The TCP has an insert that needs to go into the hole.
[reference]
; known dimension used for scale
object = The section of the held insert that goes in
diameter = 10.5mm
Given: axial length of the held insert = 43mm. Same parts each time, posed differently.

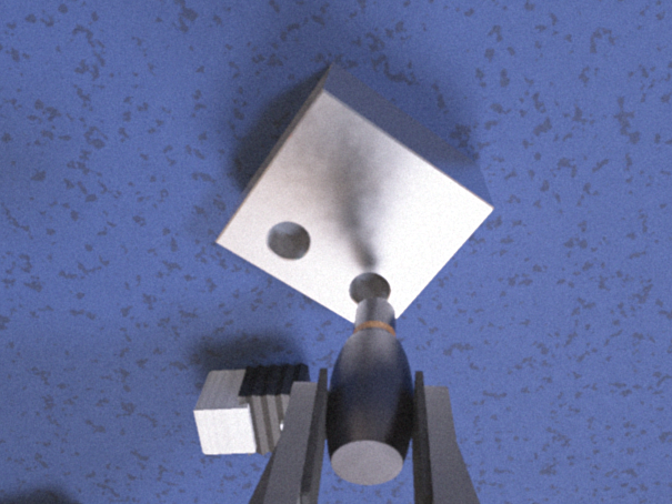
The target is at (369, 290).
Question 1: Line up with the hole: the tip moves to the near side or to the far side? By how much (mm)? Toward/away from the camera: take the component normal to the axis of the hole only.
1 mm to the far side

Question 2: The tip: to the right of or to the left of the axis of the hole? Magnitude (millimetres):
2 mm right

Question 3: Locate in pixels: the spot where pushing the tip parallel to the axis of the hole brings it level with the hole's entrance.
(376, 288)

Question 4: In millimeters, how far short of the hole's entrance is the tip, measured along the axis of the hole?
11 mm

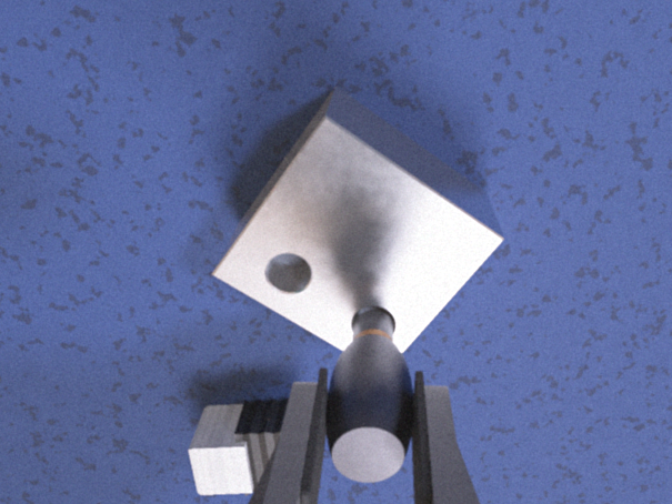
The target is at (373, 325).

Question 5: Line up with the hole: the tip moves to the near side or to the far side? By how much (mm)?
0 mm

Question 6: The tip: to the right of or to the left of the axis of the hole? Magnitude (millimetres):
0 mm

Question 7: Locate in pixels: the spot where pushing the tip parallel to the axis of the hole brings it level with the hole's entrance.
(373, 325)

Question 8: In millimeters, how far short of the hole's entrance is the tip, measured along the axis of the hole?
1 mm

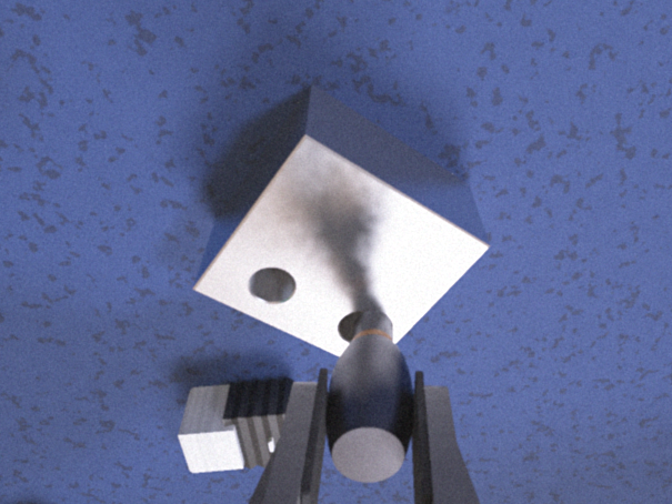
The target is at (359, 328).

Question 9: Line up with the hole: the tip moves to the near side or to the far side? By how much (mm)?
1 mm to the far side

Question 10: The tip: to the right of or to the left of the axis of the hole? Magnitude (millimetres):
4 mm right

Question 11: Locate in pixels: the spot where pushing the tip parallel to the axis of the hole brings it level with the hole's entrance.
(373, 323)

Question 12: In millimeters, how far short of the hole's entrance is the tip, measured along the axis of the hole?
1 mm

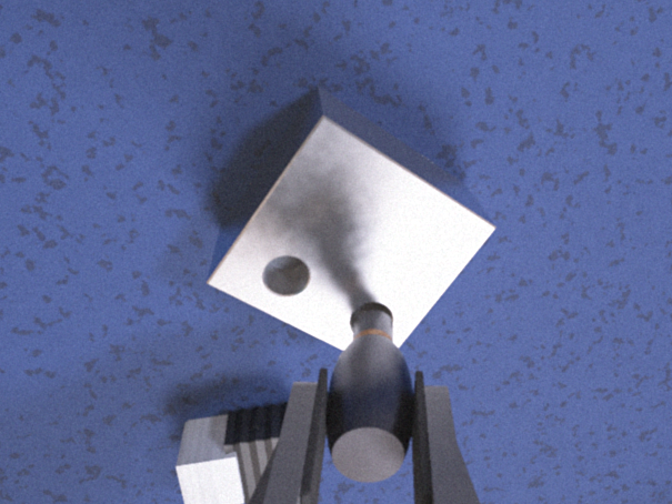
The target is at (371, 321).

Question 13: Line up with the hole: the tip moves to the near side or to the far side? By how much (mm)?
0 mm

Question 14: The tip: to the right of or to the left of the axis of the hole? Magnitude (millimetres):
0 mm

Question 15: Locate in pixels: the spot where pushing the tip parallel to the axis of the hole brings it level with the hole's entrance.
(372, 321)

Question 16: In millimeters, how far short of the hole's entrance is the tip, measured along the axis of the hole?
2 mm

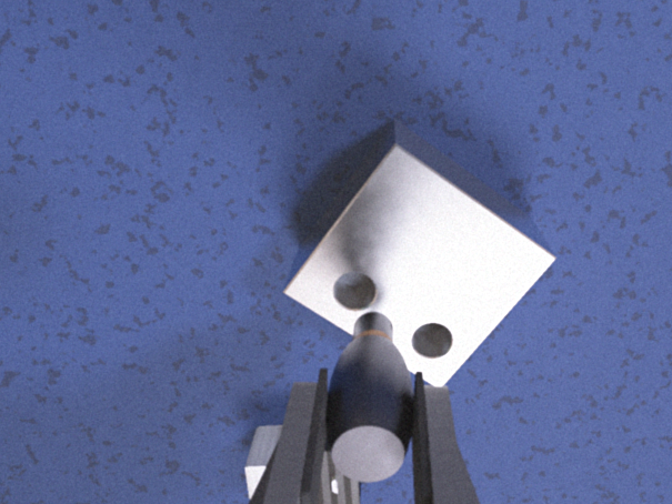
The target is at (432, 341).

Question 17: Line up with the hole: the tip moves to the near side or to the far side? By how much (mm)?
9 mm to the far side

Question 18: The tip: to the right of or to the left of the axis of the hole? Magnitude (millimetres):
16 mm left

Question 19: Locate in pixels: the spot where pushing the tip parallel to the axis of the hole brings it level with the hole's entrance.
(374, 313)

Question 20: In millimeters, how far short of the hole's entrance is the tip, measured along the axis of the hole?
7 mm

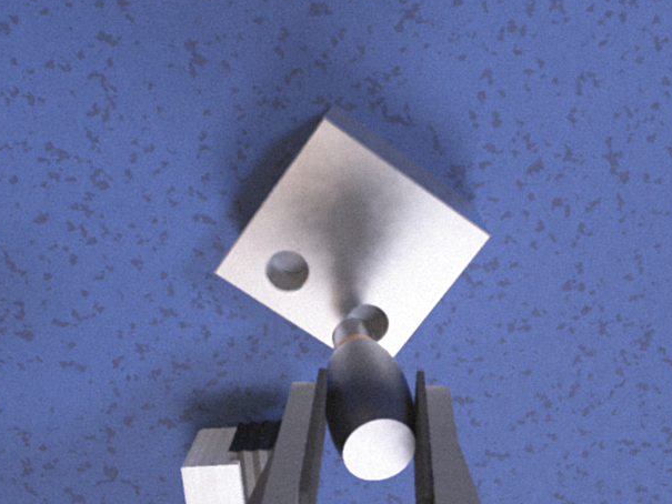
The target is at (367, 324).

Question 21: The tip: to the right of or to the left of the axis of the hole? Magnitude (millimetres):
4 mm left

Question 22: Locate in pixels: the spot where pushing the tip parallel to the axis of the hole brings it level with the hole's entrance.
(352, 323)

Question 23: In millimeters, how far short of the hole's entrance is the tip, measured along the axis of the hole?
6 mm

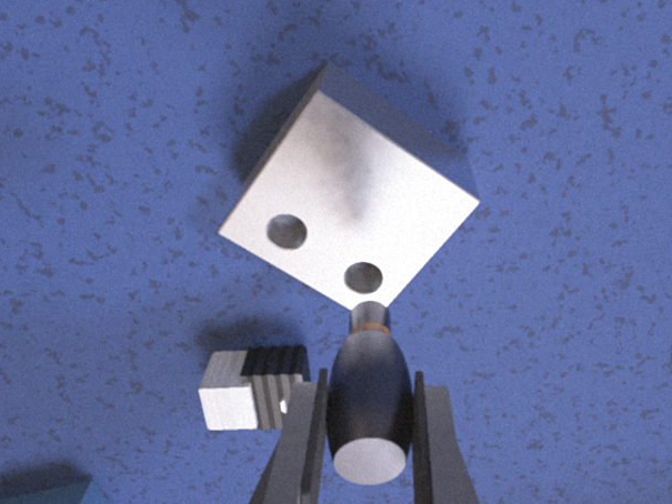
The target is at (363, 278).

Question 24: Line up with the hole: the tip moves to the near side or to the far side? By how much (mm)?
3 mm to the far side

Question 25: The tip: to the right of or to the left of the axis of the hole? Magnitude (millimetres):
2 mm right

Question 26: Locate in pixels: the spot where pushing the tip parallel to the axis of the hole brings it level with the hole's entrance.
(372, 269)

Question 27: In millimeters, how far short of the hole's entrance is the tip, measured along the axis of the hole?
21 mm

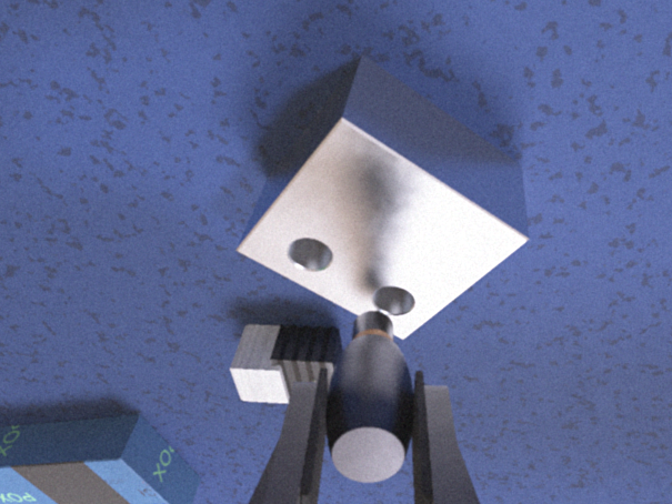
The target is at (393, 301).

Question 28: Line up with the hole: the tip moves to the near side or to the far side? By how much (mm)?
3 mm to the near side

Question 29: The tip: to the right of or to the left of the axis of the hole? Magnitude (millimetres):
4 mm left

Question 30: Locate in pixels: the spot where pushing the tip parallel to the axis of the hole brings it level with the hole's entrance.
(376, 305)

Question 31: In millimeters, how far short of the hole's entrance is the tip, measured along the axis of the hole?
7 mm
